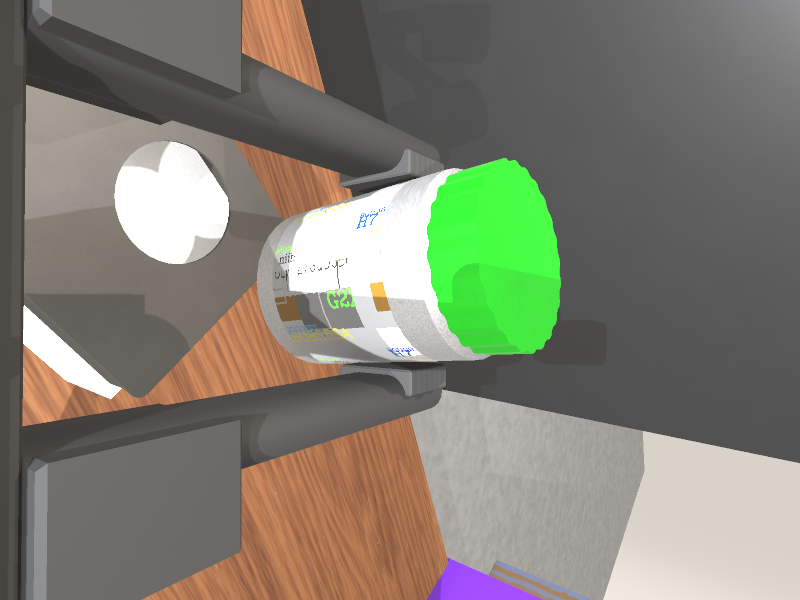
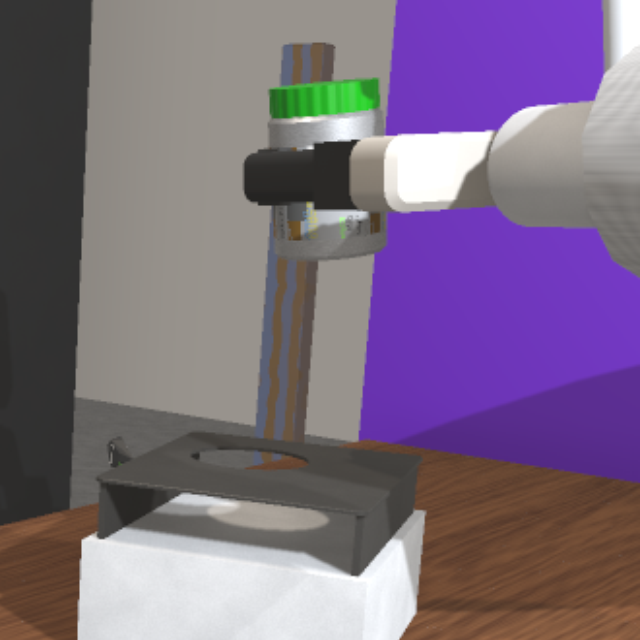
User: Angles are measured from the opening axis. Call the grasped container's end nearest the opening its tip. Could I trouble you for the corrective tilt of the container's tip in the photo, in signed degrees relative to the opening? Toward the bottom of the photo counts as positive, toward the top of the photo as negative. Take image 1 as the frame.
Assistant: -9.3°
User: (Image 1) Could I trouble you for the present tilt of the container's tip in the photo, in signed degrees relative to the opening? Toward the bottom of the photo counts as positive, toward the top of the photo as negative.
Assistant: +9.3°
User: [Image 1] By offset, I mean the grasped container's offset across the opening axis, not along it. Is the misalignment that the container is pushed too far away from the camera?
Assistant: No
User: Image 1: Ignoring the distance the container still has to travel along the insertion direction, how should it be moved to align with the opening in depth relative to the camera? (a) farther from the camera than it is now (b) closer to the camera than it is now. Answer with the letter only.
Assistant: a
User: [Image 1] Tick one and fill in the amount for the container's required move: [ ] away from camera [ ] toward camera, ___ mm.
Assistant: Away from camera, 6 mm
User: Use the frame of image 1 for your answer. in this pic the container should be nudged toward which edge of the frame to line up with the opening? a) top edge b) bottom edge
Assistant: a
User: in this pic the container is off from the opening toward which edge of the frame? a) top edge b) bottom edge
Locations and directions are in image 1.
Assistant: b
